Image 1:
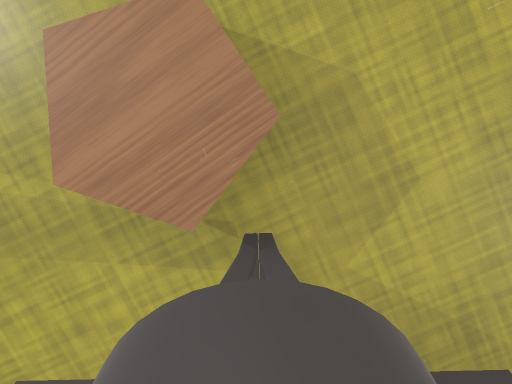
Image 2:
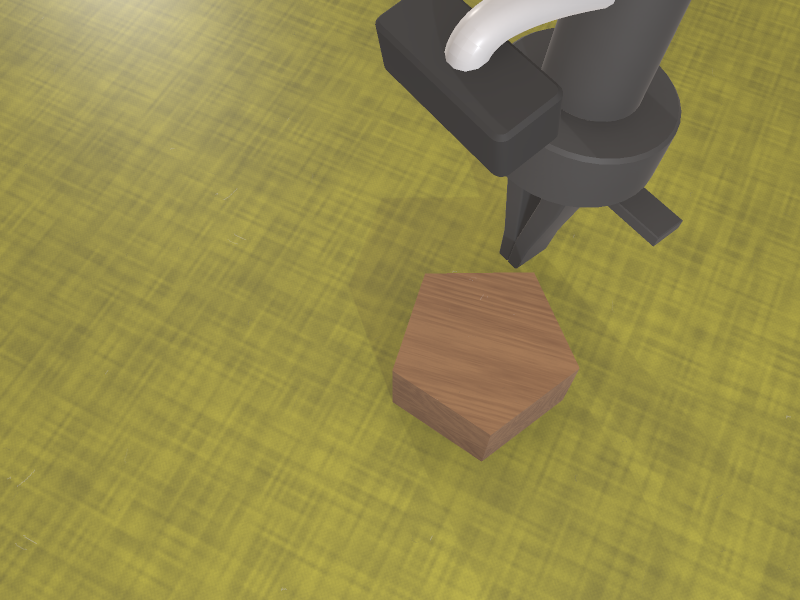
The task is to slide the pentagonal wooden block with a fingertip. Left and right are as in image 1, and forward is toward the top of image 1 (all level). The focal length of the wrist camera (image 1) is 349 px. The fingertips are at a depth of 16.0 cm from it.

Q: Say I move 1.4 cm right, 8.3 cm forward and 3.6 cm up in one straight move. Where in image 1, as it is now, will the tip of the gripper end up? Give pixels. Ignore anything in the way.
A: [302, 45]

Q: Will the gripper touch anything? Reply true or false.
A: true

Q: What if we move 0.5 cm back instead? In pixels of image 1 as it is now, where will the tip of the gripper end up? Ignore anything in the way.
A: [258, 266]

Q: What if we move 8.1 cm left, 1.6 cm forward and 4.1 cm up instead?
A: [18, 253]
